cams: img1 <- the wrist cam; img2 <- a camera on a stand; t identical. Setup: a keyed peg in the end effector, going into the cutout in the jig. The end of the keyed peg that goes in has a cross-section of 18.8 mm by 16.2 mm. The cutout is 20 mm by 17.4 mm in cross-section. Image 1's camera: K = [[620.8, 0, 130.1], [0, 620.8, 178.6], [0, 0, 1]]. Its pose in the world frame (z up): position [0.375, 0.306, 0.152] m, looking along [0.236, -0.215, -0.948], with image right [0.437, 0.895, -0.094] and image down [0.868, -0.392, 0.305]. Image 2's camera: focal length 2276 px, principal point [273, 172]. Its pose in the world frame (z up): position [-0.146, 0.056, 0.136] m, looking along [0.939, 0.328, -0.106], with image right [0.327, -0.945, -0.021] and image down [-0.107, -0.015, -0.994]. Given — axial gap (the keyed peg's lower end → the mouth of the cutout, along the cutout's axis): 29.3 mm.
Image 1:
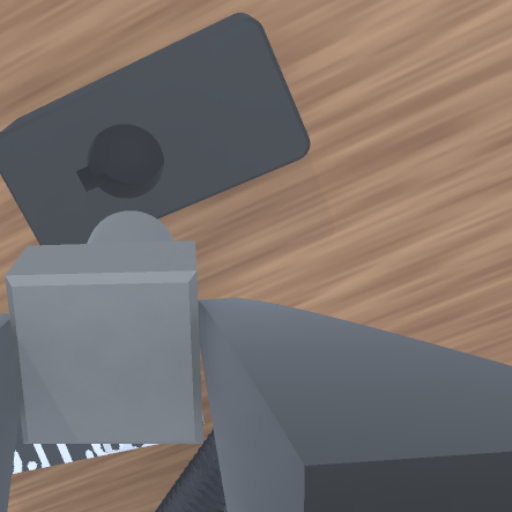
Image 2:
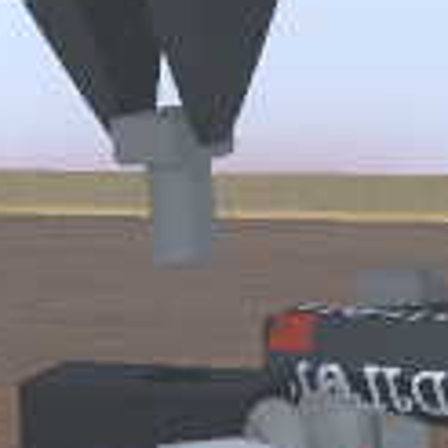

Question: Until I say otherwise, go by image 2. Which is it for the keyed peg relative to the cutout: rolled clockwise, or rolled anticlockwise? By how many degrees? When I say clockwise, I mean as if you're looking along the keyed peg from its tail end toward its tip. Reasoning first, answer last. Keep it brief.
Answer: Across its tip, its midline runs from [162, 259] to [208, 263]
Matched to the cutout, that would run from [156, 262] to [214, 260]
So it's rolled about 22° clockwise
=> 22° clockwise
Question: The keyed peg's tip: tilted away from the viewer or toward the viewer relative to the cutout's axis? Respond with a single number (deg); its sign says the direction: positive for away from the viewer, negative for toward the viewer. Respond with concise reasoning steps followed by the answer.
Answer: If it were straight, the keyed peg would be seen about 82° from end-on
It's seen about 79° from end-on
Its tail end leans 82 - 79 = 3° toward the viewer, so its tip points away from the viewer
=> 3
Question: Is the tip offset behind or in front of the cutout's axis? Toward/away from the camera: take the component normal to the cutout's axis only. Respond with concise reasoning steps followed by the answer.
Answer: Image 2: tip at [185, 261], cutout at [175, 376]
Image 1: tip at [131, 251], cutout at [125, 162]
Let g be the gap along the axis, d the offset away from image 2's camera, and s the offset to the right in image 2
s ≈ 3.4 mm
In image 2 it looks 30.5 mm out along the axis: 0.98 g + 0.19 d = 30.5
In image 1 it looks 6.8 mm across the axis (right is positive): 0.92 d - 0.39 s = 6.8
Solving: g = 29.4 mm, d = 8.8 mm
=> behind
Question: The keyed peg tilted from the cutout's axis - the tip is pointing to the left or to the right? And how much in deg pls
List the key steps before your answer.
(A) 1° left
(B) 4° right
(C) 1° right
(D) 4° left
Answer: Tip at [185, 261]
30 mm back along its center line: [174, 150]
If it were straight, that would be at [182, 149]
The difference has a component of 8.0 px to the left
At about 3.78 px/mm, that's 8.0 / 3.78 = 2.1 mm
Its tail end leans asin(2.1 / 30) = 4° that way, so its tip points to the right
=> B
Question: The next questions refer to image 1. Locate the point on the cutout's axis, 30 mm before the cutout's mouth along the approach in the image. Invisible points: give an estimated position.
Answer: [108, 208]
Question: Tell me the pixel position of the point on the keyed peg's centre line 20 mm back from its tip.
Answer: [121, 296]
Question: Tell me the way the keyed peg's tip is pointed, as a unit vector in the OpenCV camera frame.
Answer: [0.08, -0.22, 0.97]
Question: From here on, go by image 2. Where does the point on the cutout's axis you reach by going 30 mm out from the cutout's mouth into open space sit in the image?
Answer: [172, 264]
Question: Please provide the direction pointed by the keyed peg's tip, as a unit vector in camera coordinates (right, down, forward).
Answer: [0.09, 0.98, 0.16]
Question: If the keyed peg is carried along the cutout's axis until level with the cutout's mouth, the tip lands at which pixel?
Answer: [187, 369]
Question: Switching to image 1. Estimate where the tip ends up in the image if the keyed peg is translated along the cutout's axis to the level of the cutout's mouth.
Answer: [143, 198]
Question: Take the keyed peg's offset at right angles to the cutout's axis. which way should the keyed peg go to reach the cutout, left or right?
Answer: left
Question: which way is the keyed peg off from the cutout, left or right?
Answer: right
